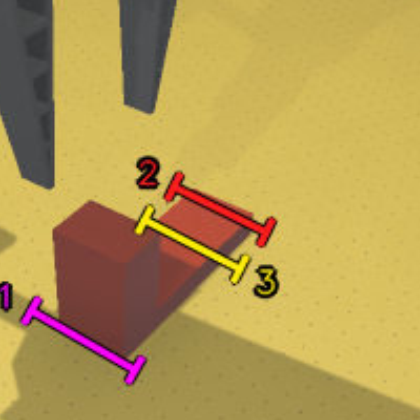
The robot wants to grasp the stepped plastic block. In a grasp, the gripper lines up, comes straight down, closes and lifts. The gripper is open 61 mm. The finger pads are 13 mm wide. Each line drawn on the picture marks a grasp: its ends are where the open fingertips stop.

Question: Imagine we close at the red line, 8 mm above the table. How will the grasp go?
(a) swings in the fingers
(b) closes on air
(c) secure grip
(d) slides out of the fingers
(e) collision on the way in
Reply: c
